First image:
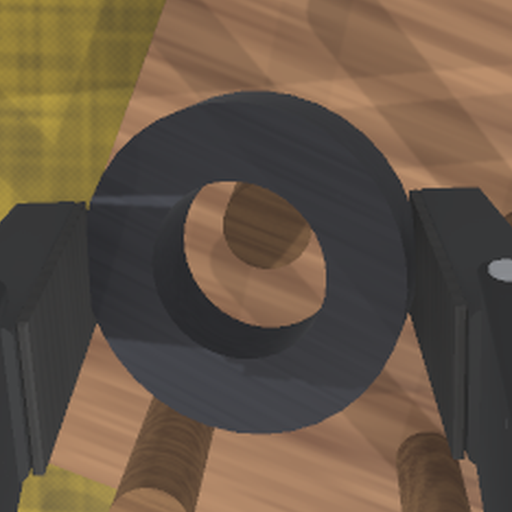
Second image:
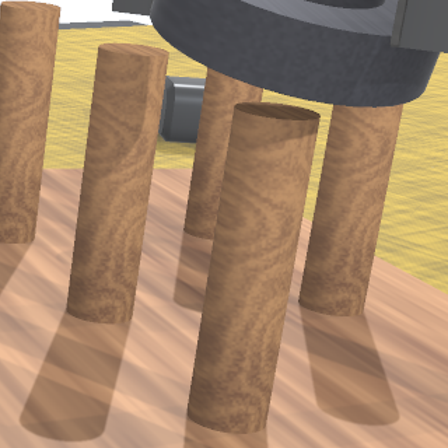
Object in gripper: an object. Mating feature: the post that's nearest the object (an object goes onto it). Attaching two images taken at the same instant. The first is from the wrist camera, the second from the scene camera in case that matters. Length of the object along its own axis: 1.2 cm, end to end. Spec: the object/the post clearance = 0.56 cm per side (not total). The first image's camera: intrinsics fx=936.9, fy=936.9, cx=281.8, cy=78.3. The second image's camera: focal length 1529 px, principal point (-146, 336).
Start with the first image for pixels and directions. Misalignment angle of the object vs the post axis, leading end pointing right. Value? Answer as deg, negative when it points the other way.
13
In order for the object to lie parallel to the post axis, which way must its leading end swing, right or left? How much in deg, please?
Left, 13 degrees
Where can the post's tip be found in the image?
(267, 226)
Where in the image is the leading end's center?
(262, 245)
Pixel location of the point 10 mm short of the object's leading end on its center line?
(242, 265)
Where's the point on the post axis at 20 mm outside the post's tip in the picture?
(258, 268)
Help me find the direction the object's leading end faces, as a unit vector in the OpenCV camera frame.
[0.27, -0.12, 0.95]
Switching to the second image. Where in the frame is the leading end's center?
(285, 47)
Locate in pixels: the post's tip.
(277, 110)
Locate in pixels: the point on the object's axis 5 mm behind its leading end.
(295, 20)
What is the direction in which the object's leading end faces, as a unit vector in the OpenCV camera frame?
[-0.17, 0.84, 0.52]
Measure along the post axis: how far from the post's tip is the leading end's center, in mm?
11.2 mm
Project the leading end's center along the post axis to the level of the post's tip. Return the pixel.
(275, 111)
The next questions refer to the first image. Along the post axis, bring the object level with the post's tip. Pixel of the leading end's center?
(267, 223)
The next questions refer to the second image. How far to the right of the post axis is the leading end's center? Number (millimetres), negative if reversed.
-0.3
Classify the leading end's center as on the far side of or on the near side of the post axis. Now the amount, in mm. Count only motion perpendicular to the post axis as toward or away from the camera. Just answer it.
Near side, 0.4 mm
